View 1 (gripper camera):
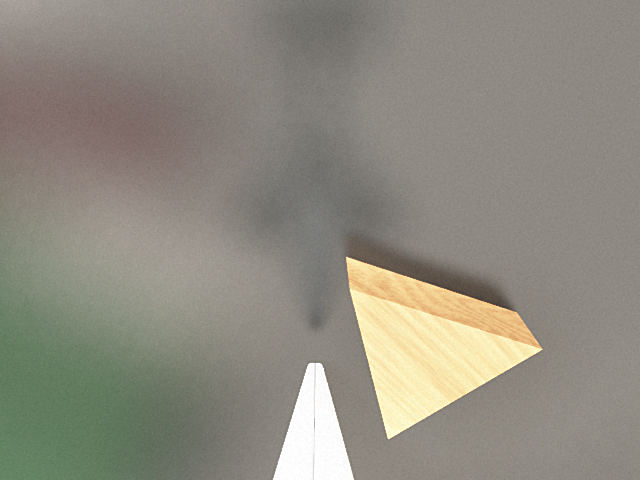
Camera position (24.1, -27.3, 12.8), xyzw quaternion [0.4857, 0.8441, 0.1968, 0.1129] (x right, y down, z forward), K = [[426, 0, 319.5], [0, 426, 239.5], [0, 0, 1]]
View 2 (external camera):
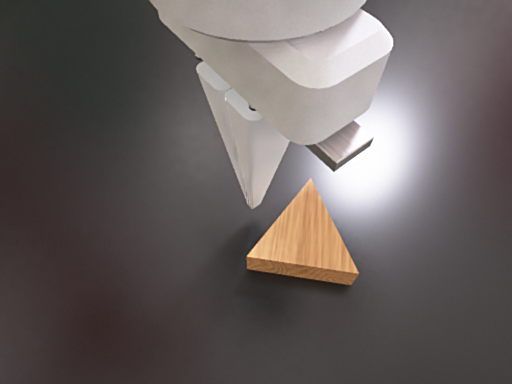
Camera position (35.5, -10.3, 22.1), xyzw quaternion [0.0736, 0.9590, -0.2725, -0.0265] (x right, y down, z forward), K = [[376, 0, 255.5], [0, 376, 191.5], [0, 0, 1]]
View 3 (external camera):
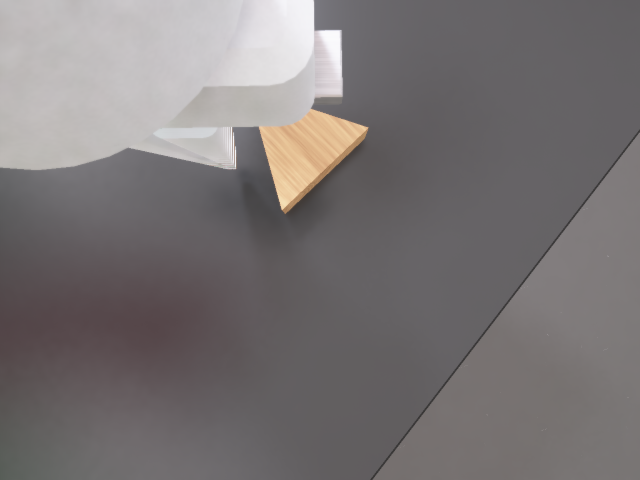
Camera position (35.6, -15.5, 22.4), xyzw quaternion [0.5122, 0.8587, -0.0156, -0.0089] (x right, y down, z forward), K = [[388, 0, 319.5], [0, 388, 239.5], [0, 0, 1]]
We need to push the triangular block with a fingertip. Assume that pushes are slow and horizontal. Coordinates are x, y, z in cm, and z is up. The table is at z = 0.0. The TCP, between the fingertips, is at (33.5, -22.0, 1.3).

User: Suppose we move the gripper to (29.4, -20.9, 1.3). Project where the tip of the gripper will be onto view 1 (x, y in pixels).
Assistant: (409, 298)

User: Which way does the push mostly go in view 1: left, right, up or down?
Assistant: right

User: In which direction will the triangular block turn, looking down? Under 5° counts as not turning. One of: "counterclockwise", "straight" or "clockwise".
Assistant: clockwise

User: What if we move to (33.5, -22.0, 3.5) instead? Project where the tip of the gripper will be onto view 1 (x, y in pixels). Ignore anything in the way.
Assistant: (314, 419)

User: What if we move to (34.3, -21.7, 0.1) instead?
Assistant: (311, 363)

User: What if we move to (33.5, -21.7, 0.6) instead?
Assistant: (323, 358)

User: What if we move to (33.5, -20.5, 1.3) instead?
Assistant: (352, 386)

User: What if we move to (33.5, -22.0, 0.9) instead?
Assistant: (315, 362)
